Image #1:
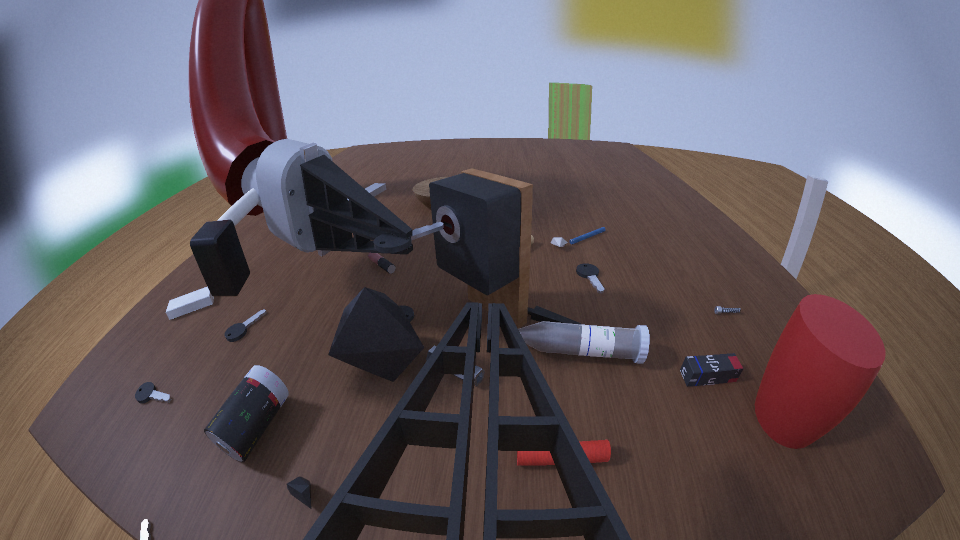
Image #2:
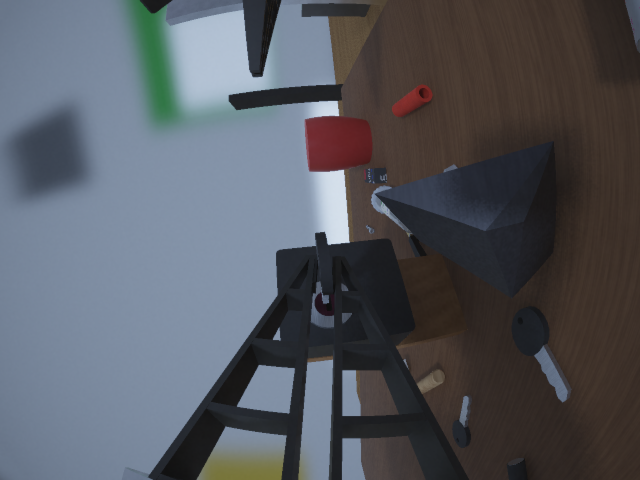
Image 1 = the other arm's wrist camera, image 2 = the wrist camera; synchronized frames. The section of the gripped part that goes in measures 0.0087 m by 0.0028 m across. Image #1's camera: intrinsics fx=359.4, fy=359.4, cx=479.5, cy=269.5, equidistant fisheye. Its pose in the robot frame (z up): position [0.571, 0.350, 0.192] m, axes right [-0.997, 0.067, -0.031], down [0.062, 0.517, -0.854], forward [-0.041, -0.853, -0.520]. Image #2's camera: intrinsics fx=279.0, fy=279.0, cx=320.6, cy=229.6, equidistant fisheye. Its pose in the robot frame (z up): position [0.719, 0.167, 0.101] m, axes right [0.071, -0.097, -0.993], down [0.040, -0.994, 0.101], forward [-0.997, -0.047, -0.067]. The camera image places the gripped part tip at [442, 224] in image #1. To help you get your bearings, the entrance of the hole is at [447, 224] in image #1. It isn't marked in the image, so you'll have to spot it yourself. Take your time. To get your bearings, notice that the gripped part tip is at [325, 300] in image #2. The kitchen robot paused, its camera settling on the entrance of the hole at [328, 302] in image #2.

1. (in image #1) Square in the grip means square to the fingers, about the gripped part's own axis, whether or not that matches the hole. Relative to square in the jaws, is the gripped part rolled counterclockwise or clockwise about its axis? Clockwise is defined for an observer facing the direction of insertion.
Counterclockwise

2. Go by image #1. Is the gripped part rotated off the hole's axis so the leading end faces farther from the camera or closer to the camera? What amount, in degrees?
0°

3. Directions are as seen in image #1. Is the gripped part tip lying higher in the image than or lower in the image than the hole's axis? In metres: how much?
0.0016 m higher

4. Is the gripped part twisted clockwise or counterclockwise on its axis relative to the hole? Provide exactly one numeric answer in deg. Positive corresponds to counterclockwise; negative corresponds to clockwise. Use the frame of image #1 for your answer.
0

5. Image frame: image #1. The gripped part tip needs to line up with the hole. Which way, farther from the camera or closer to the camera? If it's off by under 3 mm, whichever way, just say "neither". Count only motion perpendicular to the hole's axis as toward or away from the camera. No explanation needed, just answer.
neither
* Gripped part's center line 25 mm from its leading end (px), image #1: [411, 235]
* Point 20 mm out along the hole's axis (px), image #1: [424, 234]
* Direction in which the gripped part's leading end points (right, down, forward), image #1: [0.75, -0.34, 0.57]
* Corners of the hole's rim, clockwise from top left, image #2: [324, 295], [330, 294], [332, 310], [326, 311]
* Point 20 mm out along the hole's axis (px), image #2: [329, 286]
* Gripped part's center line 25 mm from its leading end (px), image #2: [324, 279]
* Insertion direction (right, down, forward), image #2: [0.01, 0.60, 0.80]
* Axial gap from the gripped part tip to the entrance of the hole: 0.0044 m
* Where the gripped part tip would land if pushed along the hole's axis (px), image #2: [325, 303]
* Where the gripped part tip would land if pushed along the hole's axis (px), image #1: [447, 222]

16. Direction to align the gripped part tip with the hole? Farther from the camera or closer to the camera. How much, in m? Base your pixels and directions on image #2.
0.0004 m farther
